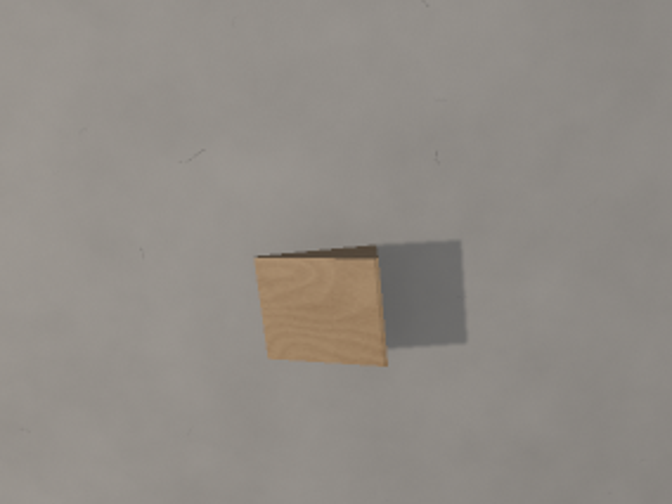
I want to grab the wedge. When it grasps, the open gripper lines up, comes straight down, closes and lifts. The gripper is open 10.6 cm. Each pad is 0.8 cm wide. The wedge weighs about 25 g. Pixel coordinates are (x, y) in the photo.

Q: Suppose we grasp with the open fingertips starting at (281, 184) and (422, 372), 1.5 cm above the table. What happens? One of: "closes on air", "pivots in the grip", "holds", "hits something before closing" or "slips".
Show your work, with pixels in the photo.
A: Way in: clear.
The fingers overlap it by 1.2 cm from their tips.
They meet a corner or a slope.
That's too steep for friction to hold.
Answer: slips
